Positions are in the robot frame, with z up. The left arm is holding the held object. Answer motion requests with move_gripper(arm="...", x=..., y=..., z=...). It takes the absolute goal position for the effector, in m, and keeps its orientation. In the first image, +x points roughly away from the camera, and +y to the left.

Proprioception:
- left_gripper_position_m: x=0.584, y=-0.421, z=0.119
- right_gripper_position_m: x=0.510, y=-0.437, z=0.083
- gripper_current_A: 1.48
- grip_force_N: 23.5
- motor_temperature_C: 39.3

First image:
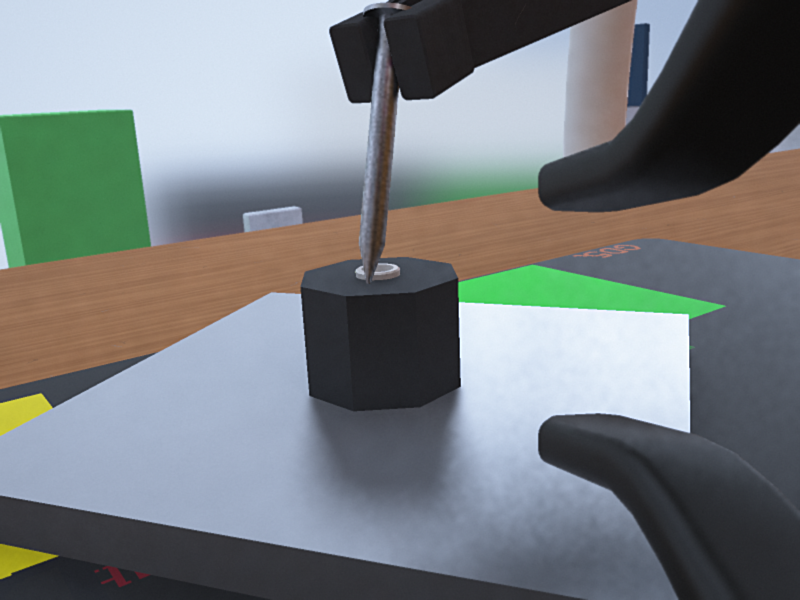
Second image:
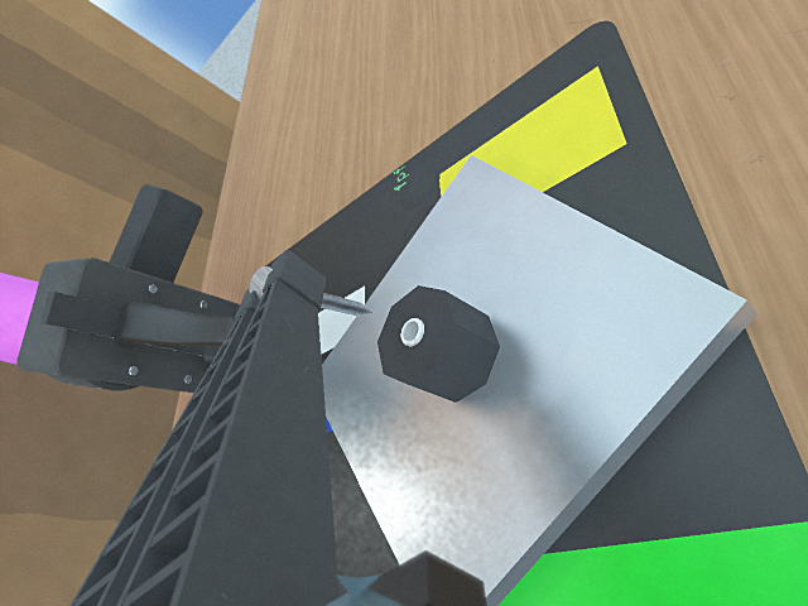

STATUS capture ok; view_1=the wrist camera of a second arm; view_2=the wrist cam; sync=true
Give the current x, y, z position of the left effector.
x=0.584, y=-0.421, z=0.119

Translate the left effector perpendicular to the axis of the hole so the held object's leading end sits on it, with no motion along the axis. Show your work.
Now at x=0.584, y=-0.421, z=0.119
Move by x=0.024, y=-0.005, z=0.000
x: 0.584 + 0.024 = 0.608
y: -0.421 - 0.005 = -0.426
z: 0.119 + 0.000 = 0.119
So: move_gripper(arm="left", x=0.608, y=-0.426, z=0.119)
